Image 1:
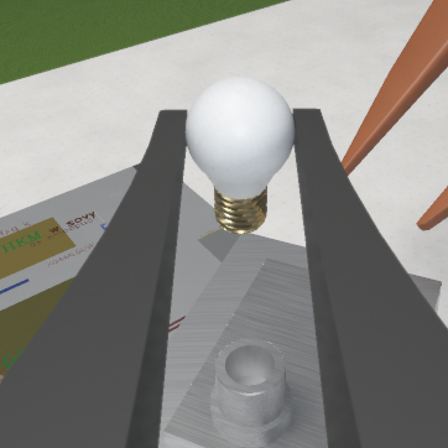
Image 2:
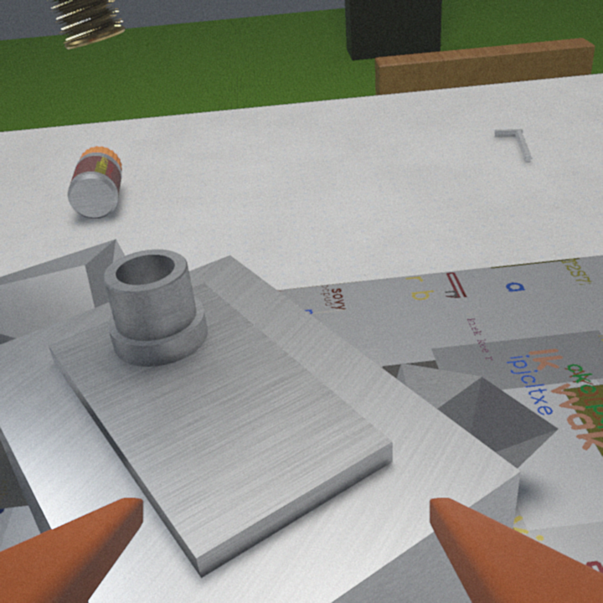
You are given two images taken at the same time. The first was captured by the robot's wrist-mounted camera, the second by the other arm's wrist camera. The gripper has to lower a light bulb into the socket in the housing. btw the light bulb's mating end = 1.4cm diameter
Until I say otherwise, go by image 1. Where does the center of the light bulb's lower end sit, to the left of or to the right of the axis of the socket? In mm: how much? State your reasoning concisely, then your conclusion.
Bottom at (240, 215), socket at (249, 364)
Gap along the axis ≈ 57.4 mm
Pushed straight in, it lands at (246, 364)
Its miss has a component of 3.2 px to the left
Scale that way ≈ 3.25 px/mm
Offset = 3.2 / 3.25 = 1.0 mm
=> Left, 1.0 mm
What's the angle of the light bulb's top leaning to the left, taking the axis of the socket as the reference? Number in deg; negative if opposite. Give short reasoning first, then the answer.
Bottom at (240, 215)
30 mm back along its center line: (240, 131)
If it were straight, that would be at (236, 116)
The difference has a component of 2.7 px to the right
At about 4.17 px/mm, that's 2.7 / 4.17 = 0.6 mm
Its top leans asin(0.6 / 30) = 1° that way, so its bottom points to the left
=> -1
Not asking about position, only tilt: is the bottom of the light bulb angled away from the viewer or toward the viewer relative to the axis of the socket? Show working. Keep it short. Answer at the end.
If it were straight, the light bulb would be seen about 53° from end-on
It's seen about 41° from end-on
Its top leans 53 - 41 = 12° toward the viewer, so its bottom points away from the viewer
=> Away
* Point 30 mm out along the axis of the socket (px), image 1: (247, 291)
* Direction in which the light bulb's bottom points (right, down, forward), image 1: [0.01, 0.74, 0.67]
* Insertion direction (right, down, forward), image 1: [0.04, 0.87, 0.50]
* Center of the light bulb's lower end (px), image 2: (96, 39)
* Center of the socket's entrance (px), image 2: (145, 269)
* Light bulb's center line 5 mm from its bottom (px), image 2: (86, 15)
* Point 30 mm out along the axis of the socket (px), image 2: (120, 160)
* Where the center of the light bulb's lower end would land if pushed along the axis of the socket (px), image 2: (147, 267)
